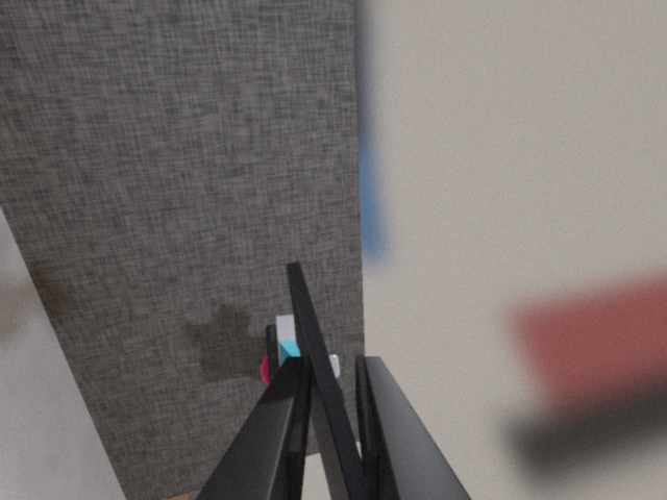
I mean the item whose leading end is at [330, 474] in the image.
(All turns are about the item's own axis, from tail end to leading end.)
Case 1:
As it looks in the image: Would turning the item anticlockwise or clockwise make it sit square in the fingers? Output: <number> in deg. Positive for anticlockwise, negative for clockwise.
-16
